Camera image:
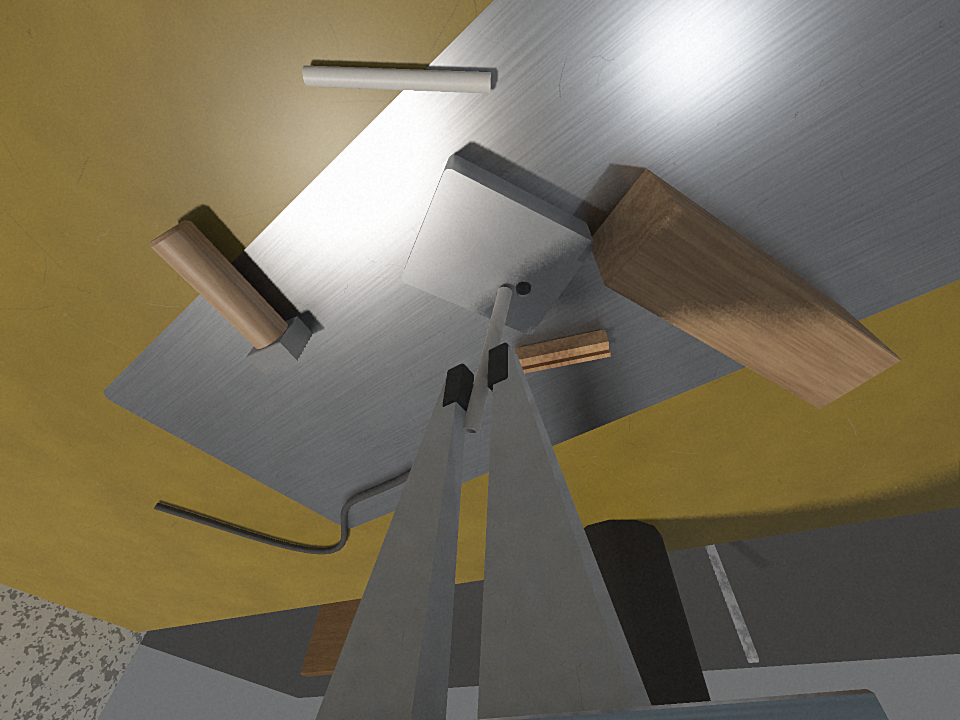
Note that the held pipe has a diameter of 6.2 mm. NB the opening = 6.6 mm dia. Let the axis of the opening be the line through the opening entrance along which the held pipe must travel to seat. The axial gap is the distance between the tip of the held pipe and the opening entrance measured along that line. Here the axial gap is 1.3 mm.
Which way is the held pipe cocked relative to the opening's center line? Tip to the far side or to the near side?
Near side
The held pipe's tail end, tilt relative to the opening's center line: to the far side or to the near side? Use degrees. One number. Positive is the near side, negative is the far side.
-18
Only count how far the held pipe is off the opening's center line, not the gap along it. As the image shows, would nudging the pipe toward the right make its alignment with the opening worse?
No
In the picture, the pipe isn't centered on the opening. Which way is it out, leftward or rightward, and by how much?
Leftward, 8 mm
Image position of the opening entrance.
(523, 289)
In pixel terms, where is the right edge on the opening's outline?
(531, 288)
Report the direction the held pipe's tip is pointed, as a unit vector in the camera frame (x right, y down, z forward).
[0.22, -0.84, 0.49]
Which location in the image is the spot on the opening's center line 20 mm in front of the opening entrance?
(525, 315)
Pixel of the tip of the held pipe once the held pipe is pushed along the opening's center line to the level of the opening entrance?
(505, 290)
